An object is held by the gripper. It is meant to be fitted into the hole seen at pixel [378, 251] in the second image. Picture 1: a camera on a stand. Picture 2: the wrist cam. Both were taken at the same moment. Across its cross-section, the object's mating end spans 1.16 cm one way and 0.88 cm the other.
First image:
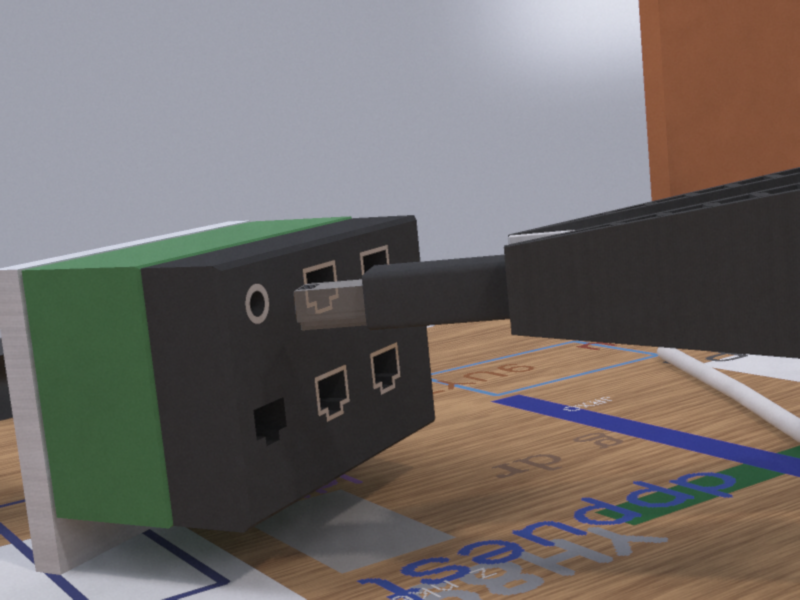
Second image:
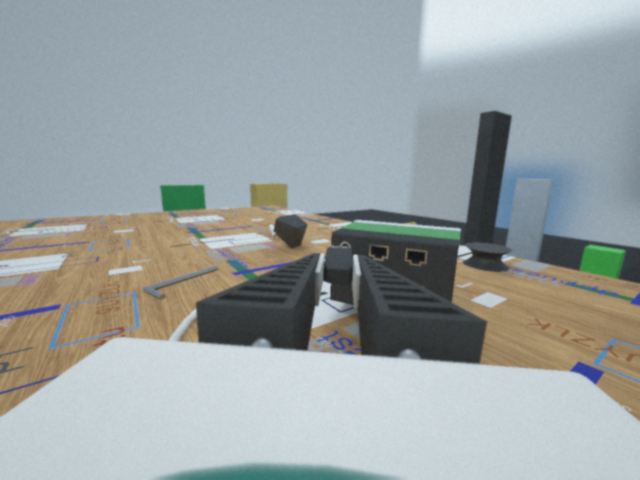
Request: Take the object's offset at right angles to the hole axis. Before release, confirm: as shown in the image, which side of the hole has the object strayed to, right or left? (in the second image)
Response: Left
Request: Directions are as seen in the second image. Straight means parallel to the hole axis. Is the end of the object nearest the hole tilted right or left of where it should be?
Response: left
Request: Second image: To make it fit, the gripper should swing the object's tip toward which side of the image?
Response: Right
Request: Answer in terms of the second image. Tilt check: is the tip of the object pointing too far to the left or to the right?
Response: left
